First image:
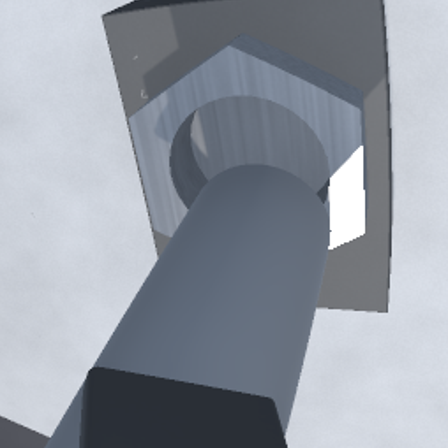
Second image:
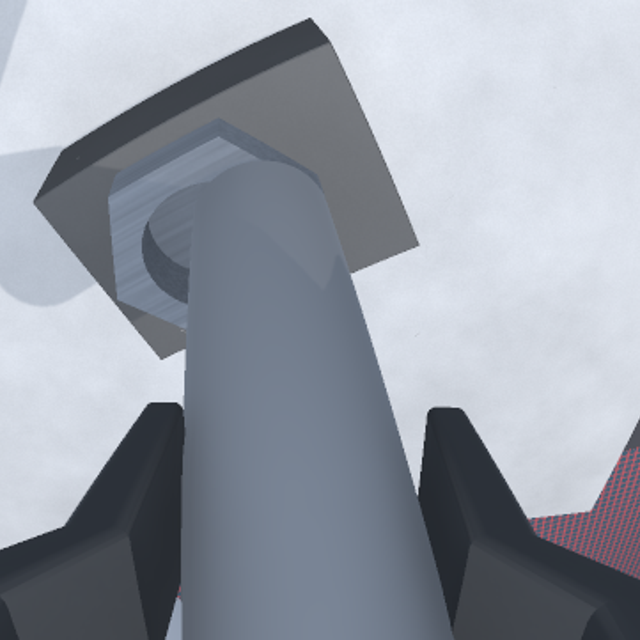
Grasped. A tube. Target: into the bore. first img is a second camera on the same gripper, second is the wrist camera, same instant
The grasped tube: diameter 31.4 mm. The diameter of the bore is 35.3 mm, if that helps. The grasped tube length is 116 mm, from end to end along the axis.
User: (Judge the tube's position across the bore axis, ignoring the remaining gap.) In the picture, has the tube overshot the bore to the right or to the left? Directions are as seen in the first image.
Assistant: It has overshot to the right.
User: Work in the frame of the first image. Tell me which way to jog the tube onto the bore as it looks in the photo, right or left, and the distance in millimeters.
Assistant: Left, 7.6 millimeters
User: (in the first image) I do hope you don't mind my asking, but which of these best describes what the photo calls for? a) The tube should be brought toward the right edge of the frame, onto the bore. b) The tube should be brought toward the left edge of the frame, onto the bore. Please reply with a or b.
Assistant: b
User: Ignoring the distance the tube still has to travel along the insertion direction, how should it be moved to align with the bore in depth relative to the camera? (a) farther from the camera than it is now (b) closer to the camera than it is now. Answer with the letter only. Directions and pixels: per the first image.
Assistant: b
